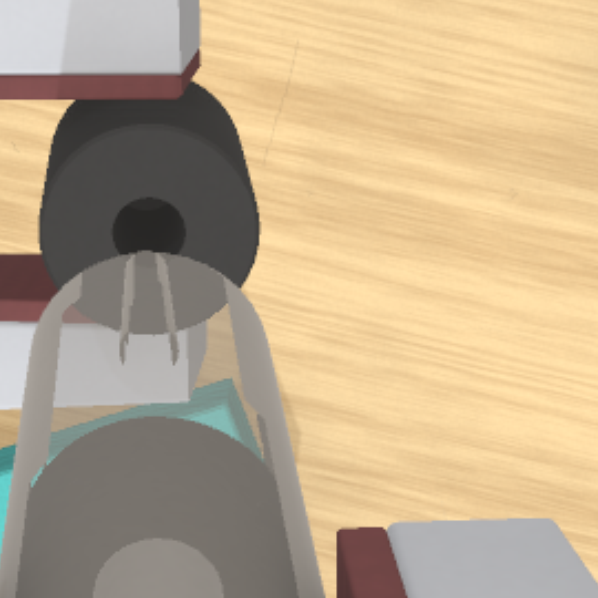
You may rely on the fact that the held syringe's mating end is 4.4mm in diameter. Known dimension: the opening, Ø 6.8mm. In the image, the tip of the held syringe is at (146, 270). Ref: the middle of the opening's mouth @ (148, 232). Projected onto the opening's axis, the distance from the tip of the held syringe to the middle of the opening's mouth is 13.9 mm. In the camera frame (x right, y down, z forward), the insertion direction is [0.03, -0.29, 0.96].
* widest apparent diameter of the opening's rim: 74 px
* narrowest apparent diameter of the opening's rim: 70 px
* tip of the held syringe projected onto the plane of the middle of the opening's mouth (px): (144, 220)
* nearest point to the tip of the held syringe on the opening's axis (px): (151, 283)
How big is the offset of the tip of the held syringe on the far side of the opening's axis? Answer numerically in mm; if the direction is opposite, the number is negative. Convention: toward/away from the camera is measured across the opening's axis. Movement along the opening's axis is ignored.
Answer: -1.2
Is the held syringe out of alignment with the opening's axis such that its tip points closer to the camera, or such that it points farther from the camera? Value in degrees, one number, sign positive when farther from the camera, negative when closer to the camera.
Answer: 0
